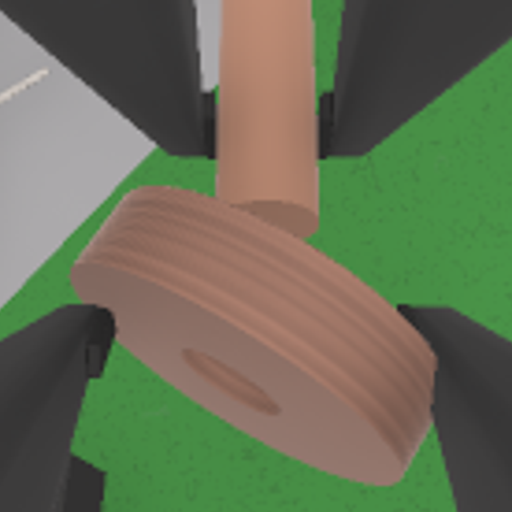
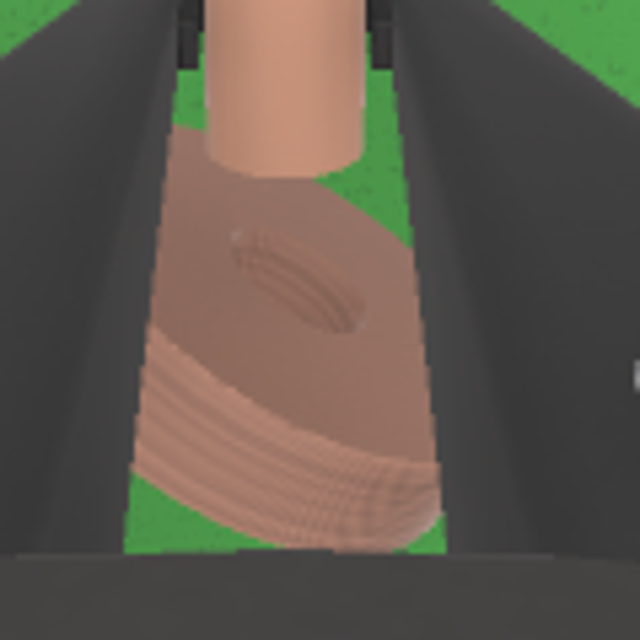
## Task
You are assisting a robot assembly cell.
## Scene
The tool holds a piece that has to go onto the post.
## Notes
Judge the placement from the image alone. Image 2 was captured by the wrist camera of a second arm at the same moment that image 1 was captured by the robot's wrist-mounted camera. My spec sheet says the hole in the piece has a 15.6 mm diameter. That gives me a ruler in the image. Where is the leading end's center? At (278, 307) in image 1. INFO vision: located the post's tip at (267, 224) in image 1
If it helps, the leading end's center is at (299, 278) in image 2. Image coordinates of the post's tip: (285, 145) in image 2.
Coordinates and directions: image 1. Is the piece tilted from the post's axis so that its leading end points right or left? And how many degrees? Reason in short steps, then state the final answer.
Leading end at (278, 307)
10 mm back along its center line: (239, 369)
If it were straight, that would be at (279, 379)
The difference has a component of 40.1 px left
At about 7.72 px/mm, that's 40.1 / 7.72 = 5.2 mm
Its back end leans asin(5.2 / 10) = 31° that way, so its leading end points right
Answer: right, 31°

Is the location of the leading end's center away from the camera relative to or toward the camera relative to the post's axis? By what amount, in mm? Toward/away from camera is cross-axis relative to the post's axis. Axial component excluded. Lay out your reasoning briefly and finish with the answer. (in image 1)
Image 1: leading end at (278, 307), post at (267, 224)
Image 2: leading end at (299, 278), post at (285, 145)
Let g be the gap along the axis, d the offset away from image 1's camera, and s the offset to the right in image 1
s ≈ 1.5 mm
In image 1 it looks 11.1 mm out along the axis: 0.9 g + 0.43 d = 11.1
In image 2 it looks 13.1 mm out along the axis: 0.91 g - 0.4 d + 0.01 s = 13.1
Solving: g = 13.4 mm, d = -2.2 mm
Answer: toward, 2.2 mm
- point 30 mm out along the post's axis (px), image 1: (267, 432)
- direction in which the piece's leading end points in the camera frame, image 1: [0.52, -0.75, 0.40]
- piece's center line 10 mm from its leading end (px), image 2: (246, 351)
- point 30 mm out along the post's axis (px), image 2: (285, 405)
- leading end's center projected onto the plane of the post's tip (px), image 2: (300, 154)
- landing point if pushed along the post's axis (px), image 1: (277, 217)
